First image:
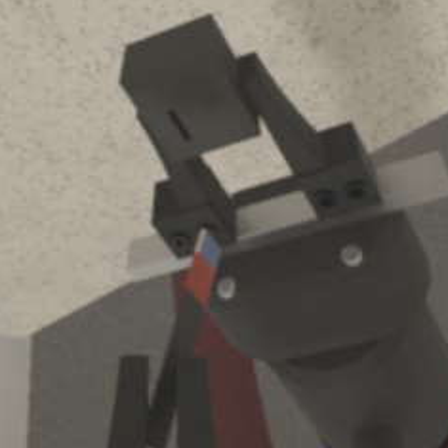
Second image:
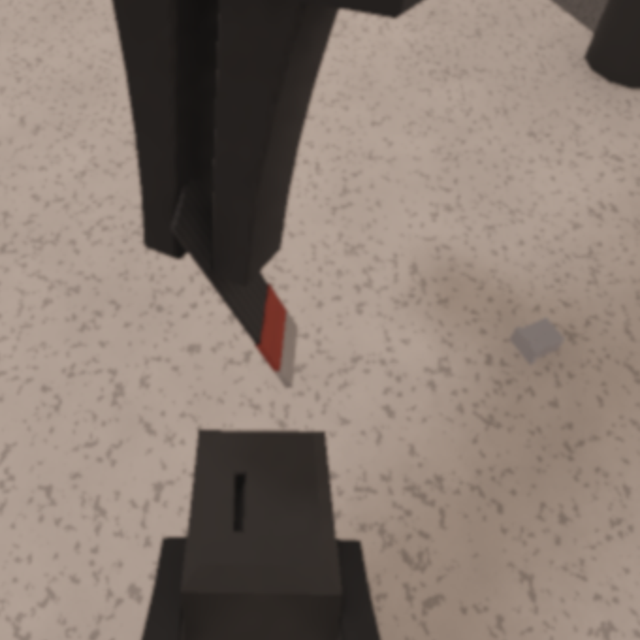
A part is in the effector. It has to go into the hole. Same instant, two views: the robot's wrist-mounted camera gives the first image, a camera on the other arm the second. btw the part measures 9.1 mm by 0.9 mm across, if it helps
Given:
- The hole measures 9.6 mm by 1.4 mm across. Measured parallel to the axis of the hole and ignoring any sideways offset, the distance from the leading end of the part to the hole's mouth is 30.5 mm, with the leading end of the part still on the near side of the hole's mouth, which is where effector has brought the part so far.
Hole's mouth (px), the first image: (179, 126)
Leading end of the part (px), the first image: (211, 239)
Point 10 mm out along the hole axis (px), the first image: (177, 160)
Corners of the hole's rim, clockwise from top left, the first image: (167, 112), (172, 110), (191, 139), (186, 141)
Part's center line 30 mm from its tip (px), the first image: (155, 435)
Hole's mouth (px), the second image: (239, 499)
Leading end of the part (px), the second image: (292, 356)
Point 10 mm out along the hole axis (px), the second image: (238, 455)
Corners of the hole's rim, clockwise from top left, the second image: (235, 472), (244, 472), (242, 530), (233, 530)
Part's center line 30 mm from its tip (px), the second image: (189, 207)
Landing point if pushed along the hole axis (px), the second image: (287, 506)
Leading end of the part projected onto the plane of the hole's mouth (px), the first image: (211, 119)
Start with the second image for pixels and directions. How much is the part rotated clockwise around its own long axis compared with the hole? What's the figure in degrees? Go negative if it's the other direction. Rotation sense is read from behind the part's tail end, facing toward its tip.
+10
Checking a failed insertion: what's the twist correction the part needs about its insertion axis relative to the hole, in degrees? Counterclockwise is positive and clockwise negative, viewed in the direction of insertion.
10°
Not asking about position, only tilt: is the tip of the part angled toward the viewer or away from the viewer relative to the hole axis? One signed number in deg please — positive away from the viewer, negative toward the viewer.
+12
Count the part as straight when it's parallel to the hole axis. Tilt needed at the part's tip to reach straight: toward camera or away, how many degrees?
Toward, 12°
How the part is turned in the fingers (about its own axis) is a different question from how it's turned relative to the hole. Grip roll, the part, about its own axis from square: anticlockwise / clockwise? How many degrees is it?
Anticlockwise, 22°
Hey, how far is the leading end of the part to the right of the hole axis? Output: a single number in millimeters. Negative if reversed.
+7.5
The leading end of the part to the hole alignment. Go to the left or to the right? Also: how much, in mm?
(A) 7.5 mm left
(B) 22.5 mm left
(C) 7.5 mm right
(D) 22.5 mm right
A
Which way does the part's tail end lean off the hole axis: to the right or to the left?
Left
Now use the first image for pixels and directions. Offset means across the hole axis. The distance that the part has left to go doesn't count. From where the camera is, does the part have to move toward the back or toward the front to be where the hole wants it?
back
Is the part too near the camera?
Yes
